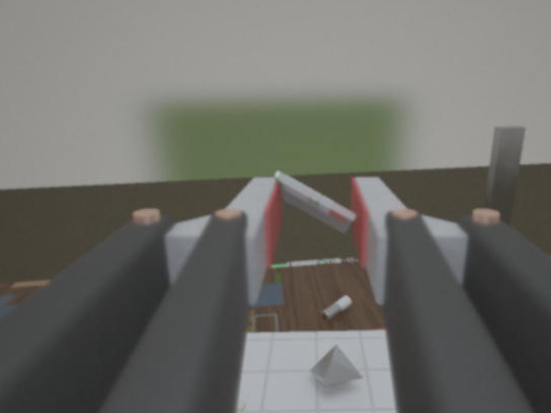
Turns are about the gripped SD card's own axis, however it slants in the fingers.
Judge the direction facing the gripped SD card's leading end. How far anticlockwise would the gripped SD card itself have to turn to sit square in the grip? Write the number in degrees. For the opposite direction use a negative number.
-30

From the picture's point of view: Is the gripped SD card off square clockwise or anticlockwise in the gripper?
clockwise

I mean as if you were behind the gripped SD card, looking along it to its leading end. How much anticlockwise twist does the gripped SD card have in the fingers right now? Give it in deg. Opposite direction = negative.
-30
